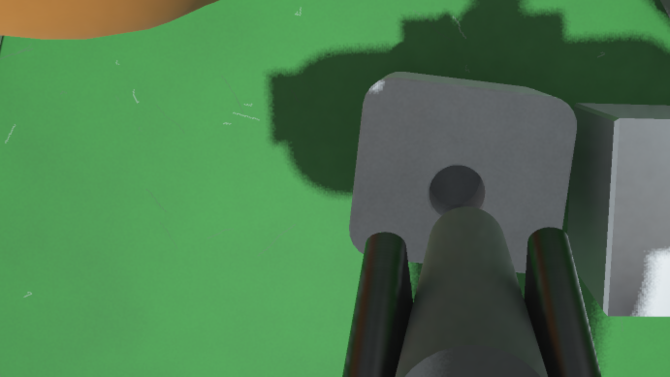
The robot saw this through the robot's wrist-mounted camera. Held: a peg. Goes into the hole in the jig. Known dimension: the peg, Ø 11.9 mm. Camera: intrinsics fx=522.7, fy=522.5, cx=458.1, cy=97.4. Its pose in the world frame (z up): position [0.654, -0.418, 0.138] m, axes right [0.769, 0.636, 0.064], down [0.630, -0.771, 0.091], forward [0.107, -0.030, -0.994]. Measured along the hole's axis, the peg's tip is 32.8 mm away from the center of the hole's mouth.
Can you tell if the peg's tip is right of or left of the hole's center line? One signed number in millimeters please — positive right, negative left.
-0.2
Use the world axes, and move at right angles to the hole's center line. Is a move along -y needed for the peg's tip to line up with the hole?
yes
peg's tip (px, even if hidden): [466, 242]
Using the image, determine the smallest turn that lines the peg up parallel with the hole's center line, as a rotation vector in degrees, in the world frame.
[2, 7, 0]
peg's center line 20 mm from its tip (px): [468, 287]
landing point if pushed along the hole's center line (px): [454, 187]
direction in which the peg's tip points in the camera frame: [0.01, 0.01, 1.00]
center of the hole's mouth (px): [457, 193]
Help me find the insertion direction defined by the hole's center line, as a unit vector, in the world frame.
[0.00, 0.00, -1.00]
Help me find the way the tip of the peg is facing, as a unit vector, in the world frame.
[0.12, -0.03, -0.99]
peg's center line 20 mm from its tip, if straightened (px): [480, 303]
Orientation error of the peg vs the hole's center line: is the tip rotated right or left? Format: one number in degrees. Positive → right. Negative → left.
3
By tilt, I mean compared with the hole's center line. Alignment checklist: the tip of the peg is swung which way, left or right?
right
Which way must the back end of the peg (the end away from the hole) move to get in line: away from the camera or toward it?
Away from the camera
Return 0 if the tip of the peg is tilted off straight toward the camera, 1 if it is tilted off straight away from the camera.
1
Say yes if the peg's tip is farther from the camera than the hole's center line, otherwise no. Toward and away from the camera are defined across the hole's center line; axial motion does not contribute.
no
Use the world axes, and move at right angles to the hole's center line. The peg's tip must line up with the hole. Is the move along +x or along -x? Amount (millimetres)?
1.2 mm +x
